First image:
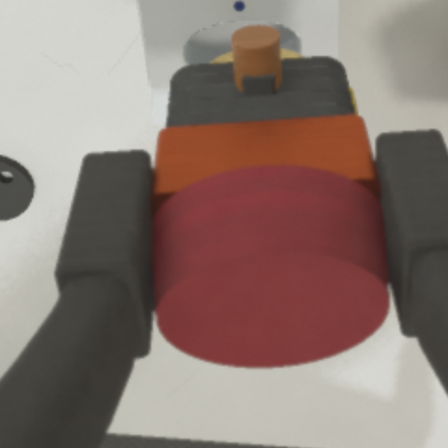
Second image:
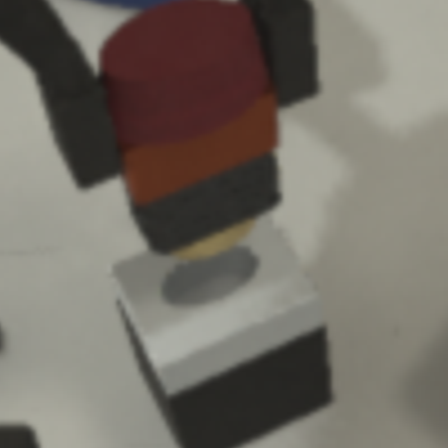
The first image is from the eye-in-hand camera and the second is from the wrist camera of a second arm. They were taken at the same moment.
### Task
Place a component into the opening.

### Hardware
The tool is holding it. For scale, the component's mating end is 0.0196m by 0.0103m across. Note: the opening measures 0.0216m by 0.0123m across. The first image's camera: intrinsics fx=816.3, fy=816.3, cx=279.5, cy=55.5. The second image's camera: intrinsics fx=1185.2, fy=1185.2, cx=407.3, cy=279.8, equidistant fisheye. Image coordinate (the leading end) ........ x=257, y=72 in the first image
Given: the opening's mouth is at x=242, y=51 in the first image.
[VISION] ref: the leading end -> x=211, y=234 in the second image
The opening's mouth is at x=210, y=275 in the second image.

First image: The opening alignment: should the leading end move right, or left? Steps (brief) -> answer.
Leading end at x=257, y=72, opening at x=242, y=51
Gap along the axis ≈ 10.3 mm
Pushed straight in, it lands at x=256, y=42
Its miss has a component of 13.7 px right
Scale that way ≈ 5.54 px/mm
Offset = 13.7 / 5.54 = 2.5 mm
So: Left
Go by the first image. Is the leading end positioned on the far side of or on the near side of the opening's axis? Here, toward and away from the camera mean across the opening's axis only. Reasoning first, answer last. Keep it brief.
The first image: leading end at x=257, y=72, opening at x=242, y=51
The second image: leading end at x=211, y=234, opening at x=210, y=275
Let g be the gap along the axis, d the offset away from the first image's camera, and s the offset to the right in the first image
s ≈ 2.5 mm
In the first image it looks 3.7 mm out along the axis: 0.5 g + 0.87 d - 0.01 s = 3.7
In the second image it looks 7.9 mm out along the axis: 0.6 g - 0.78 d + 0.19 s = 7.9
Solving: g = 10.3 mm, d = -1.6 mm
So: Near side
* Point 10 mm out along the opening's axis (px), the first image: x=243, y=80
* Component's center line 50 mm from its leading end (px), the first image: x=272, y=294
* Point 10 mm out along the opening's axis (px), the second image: x=203, y=245
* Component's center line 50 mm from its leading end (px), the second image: x=177, y=49
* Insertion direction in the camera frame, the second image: [-0.01, 0.59, 0.81]
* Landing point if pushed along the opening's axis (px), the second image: x=217, y=265
